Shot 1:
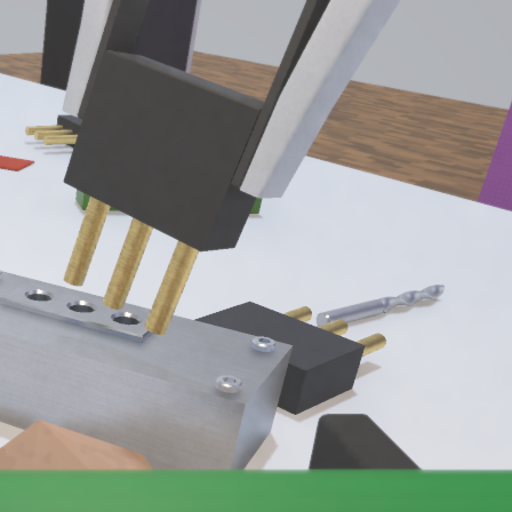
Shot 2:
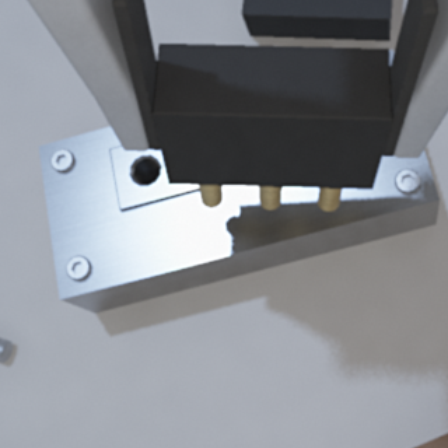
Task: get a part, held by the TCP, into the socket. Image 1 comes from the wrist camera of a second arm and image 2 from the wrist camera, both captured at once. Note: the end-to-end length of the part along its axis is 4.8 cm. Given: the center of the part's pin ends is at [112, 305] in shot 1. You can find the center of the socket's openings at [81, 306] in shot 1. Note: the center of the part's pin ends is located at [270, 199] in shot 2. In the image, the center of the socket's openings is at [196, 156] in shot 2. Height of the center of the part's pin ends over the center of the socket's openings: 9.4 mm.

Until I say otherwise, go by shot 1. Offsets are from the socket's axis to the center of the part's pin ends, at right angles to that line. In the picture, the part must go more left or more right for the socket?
More left
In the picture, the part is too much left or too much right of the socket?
Too much right
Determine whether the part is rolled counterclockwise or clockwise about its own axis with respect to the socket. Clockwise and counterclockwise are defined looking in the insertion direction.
Clockwise
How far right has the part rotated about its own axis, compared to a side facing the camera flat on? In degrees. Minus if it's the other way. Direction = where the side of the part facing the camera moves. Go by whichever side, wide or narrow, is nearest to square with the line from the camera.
-31.1
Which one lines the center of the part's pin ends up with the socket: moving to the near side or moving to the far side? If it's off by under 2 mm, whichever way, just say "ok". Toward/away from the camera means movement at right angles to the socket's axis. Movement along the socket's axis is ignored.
Far side
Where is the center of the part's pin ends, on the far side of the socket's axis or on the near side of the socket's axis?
Near side
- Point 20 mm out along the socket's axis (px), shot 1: [91, 227]
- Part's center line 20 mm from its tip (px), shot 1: [144, 219]
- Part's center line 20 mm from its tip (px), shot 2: [271, 157]
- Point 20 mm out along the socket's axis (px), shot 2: [175, 127]
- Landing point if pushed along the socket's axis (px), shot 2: [276, 210]
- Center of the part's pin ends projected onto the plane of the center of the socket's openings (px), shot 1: [107, 343]
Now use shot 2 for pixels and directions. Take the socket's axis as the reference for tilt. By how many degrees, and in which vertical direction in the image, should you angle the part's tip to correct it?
8.1° up
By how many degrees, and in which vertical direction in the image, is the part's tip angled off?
8.1° down
